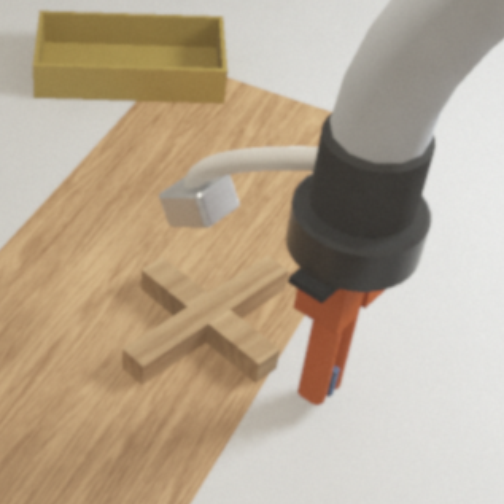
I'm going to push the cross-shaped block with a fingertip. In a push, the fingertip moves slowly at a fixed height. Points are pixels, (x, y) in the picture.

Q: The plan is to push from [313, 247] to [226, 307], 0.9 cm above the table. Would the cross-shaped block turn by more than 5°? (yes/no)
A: no
